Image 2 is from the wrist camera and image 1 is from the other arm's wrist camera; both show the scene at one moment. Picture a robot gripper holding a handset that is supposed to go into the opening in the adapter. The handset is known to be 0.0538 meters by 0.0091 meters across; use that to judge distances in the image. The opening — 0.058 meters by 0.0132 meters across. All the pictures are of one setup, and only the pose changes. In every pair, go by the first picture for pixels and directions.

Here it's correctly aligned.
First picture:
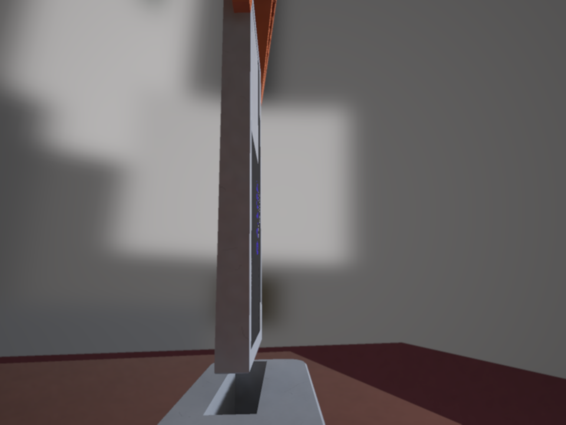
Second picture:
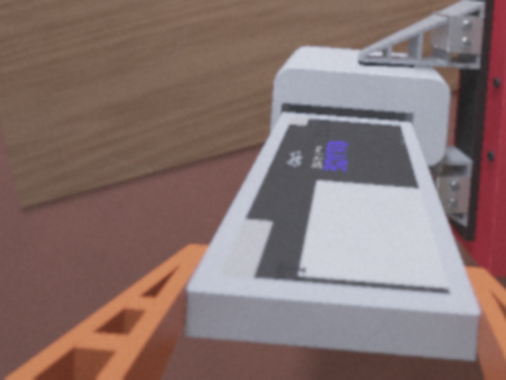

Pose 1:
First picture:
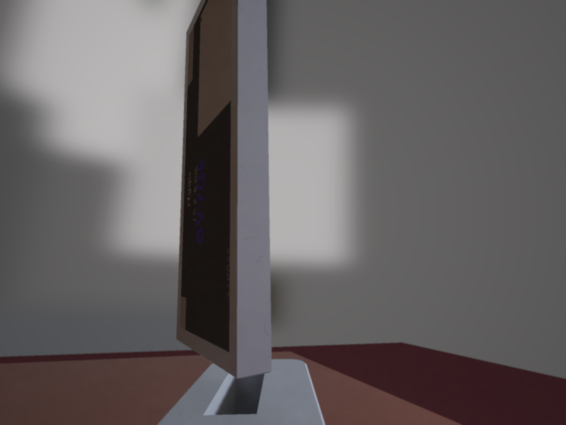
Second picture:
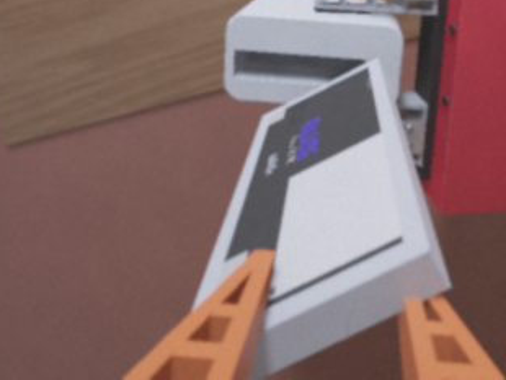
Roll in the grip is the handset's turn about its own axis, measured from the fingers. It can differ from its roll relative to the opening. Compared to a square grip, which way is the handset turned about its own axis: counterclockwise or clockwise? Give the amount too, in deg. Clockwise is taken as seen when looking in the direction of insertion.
Counterclockwise, 32 degrees
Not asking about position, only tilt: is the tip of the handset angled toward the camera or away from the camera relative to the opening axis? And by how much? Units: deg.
Away, 3 degrees
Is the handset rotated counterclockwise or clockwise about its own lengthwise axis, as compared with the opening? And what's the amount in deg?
Counterclockwise, 32 degrees
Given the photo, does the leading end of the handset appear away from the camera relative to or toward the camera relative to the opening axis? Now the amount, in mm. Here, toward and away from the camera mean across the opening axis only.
Toward, 11.4 mm

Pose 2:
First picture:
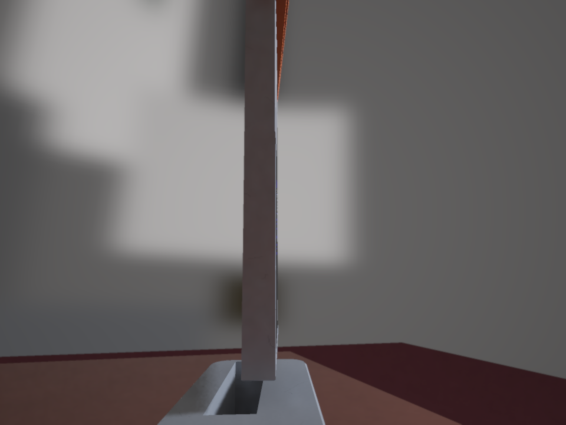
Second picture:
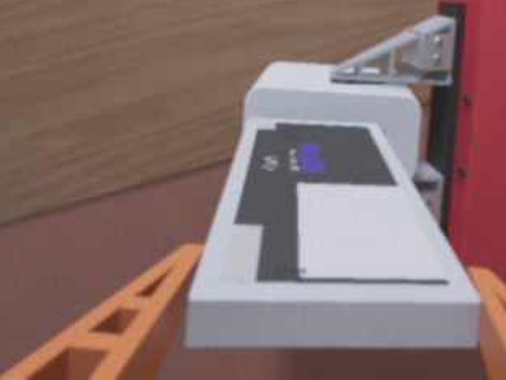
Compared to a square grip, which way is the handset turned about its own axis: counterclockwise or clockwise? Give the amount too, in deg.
0 degrees
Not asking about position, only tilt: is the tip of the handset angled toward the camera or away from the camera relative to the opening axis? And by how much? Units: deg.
Away, 4 degrees
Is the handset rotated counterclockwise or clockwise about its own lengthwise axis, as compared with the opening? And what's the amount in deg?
0 degrees
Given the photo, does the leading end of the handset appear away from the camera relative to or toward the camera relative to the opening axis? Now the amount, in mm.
Away, 1.8 mm
